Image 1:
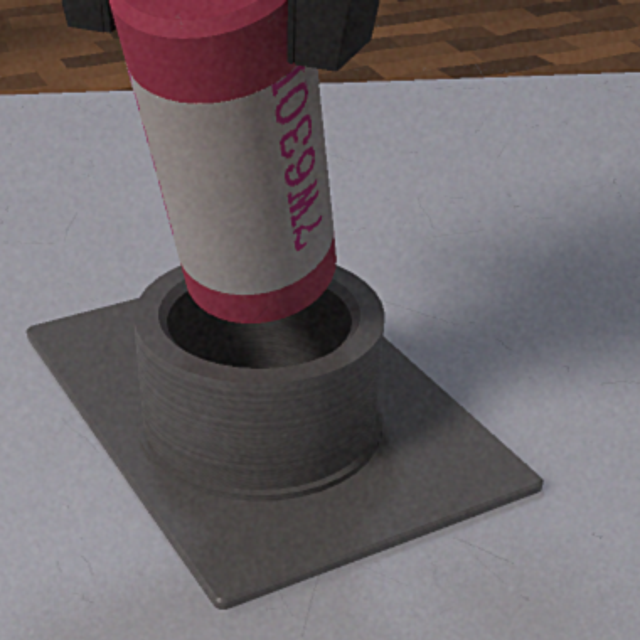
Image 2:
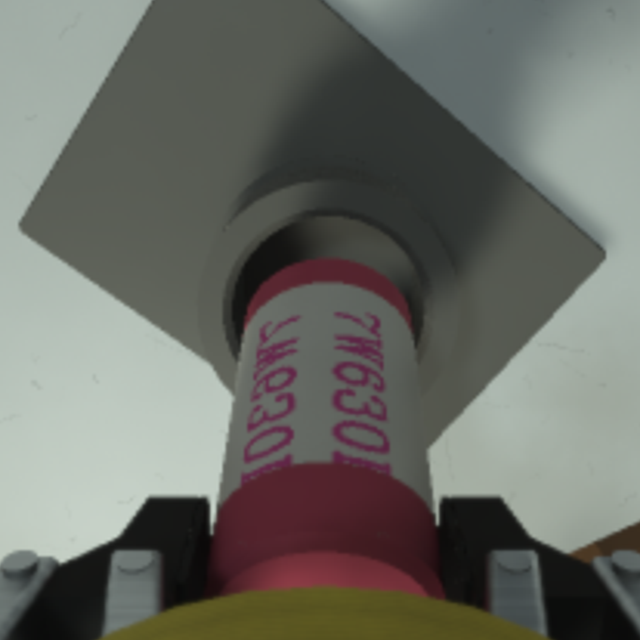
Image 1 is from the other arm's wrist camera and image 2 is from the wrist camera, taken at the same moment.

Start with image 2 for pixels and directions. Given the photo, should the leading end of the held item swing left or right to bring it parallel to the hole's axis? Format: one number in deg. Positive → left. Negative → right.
1

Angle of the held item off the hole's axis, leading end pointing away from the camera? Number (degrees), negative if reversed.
-18

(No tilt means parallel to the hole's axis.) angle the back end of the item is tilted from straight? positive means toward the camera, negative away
-18°

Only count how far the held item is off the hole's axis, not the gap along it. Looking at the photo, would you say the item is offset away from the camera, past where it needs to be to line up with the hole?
No

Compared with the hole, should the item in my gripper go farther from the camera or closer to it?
It should go farther from the camera.

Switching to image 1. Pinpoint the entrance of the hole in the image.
[259, 311]

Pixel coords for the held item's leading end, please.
[261, 271]

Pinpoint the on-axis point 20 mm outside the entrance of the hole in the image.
[259, 235]

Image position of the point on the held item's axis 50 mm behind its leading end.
[227, 87]

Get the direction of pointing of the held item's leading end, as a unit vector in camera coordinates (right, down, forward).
[0.13, 0.47, 0.87]

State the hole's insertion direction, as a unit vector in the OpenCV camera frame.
[-0.01, 0.70, 0.72]

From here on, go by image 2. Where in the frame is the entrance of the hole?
[328, 317]

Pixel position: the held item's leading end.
[328, 325]

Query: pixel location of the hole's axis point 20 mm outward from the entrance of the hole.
[328, 344]

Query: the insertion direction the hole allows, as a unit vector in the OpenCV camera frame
[0.00, -0.42, 0.91]

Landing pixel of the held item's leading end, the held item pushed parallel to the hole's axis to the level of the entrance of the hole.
[328, 312]

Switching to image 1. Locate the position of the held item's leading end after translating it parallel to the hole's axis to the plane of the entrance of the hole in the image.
[261, 309]

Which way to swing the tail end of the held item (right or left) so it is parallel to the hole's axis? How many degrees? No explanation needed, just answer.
Right, 8°

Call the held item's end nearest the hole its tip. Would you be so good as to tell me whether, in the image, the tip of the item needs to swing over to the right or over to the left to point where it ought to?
It needs to swing 8° over to the left.
